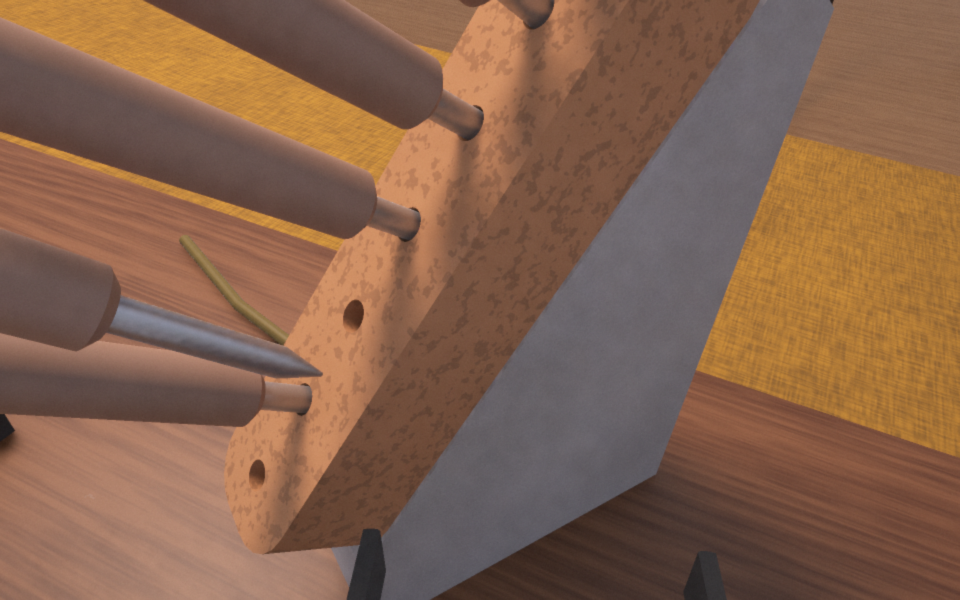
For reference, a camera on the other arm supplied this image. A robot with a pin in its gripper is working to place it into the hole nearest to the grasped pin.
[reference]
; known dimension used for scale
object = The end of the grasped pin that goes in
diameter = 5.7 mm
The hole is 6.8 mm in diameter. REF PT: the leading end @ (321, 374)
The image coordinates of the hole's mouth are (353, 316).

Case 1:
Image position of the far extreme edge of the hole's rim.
(343, 314)
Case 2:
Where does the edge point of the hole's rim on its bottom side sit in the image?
(349, 332)
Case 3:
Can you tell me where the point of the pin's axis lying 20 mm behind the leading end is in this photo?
(219, 344)
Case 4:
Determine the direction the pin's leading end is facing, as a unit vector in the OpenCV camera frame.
[0.66, 0.32, 0.68]
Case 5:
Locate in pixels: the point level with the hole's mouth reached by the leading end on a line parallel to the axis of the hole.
(362, 379)
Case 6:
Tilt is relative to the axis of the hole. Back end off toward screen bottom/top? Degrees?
Toward screen top, 7°
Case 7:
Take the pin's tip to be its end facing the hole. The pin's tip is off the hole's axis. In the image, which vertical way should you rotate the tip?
Up
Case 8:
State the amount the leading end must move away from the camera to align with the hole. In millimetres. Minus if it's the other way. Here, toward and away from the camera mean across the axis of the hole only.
6.8
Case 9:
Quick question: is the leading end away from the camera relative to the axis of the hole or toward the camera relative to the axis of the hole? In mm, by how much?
6.8 mm toward
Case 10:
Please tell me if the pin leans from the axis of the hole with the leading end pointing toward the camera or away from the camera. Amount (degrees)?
1° toward
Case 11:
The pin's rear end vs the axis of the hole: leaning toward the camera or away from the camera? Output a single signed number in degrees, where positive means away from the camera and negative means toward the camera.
1
